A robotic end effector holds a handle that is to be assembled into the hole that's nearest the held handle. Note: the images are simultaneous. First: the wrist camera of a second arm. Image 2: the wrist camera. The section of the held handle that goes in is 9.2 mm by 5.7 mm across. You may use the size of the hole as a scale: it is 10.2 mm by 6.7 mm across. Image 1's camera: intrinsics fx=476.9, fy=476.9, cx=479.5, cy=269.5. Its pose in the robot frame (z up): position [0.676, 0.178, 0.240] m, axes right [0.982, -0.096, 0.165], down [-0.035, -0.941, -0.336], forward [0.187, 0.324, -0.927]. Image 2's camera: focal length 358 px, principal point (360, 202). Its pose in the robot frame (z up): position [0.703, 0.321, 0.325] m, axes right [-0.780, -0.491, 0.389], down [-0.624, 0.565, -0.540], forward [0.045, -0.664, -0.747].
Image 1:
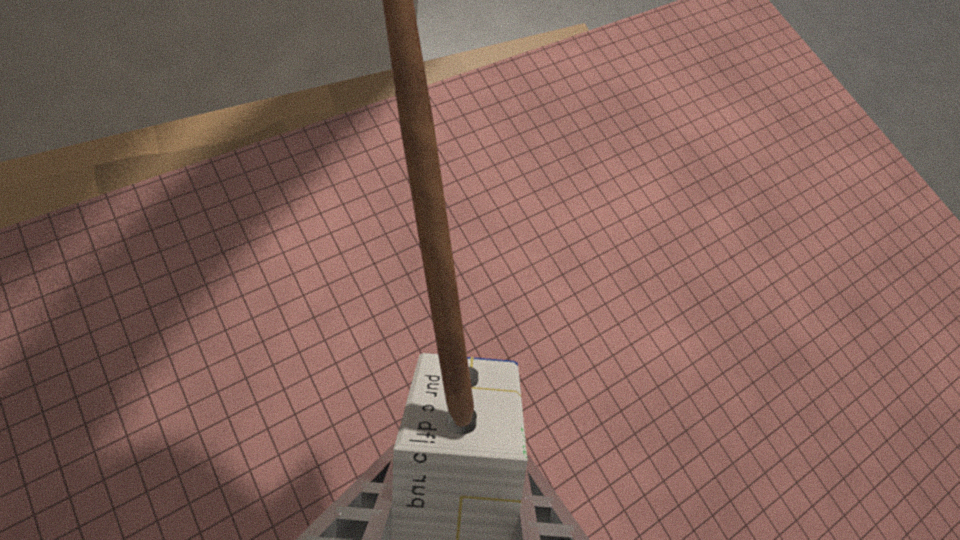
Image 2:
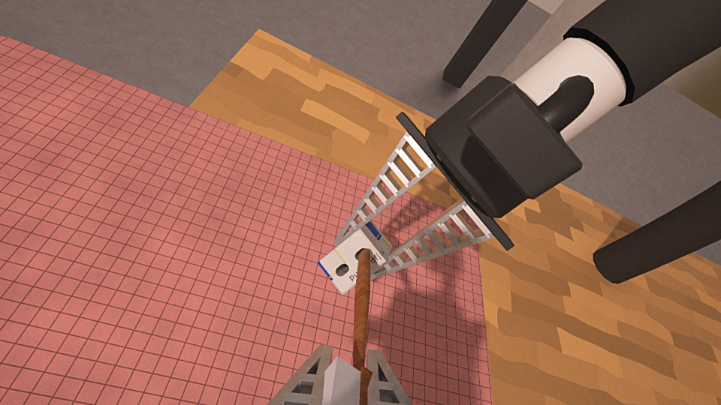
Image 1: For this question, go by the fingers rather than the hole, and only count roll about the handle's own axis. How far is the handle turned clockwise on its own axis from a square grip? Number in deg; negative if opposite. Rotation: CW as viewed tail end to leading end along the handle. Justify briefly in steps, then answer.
Across its leading end, its midline runs from (454, 420) to (469, 416)
Square in the fingers, that would run from (456, 422) to (467, 414)
So it's rolled about 31° clockwise
Final answer: 31
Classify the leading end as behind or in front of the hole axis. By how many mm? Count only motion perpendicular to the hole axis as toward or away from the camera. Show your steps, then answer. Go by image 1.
Image 1: leading end at (462, 418), hole at (461, 419)
Image 2: leading end at (364, 252), hole at (361, 254)
Let g be the gap along the axis, d the offset away from image 1's camera, and s the offset to the right in image 1
s ≈ 0.1 mm
In image 1 it looks 0.2 mm out along the axis: 0.79 g + 0.61 d = 0.2
In image 2 it looks -2.3 mm out along the axis: 0.24 g + 0.95 d - 0.2 s = -2.3
Solving: g = 2.6 mm, d = -3.1 mm
Final answer: in front, 3.1 mm
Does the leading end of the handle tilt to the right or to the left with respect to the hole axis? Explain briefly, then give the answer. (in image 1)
Leading end at (462, 418)
50 mm back along its center line: (427, 191)
If it were straight, that would be at (481, 190)
The difference has a component of 54.0 px to the left
At about 5.51 px/mm, that's 54.0 / 5.51 = 9.8 mm
Its tail end leans asin(9.8 / 50) = 11° that way, so its leading end points to the right
Final answer: right
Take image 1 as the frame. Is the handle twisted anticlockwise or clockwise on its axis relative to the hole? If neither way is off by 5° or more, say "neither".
anticlockwise
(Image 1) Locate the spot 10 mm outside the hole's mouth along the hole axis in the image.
(464, 381)
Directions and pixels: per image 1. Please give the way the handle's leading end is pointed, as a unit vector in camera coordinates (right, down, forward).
[0.11, 0.93, 0.34]
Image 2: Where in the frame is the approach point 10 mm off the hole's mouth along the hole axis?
(359, 257)
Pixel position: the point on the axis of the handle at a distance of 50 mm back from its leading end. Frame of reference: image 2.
(362, 284)
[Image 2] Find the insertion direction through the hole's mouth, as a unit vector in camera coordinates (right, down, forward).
[0.16, -0.05, 0.99]
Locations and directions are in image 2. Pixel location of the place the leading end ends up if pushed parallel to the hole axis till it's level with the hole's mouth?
(365, 251)
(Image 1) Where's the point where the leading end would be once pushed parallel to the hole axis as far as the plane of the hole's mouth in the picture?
(461, 428)
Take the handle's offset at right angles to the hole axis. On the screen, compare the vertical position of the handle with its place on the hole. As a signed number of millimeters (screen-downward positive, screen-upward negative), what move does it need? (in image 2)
+2.0 mm
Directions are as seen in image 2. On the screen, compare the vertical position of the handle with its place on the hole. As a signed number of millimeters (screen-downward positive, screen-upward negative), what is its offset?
-2.0 mm
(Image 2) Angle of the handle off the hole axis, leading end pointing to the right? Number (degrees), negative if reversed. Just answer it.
-7
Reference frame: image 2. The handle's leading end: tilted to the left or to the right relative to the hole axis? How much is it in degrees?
left, 7°
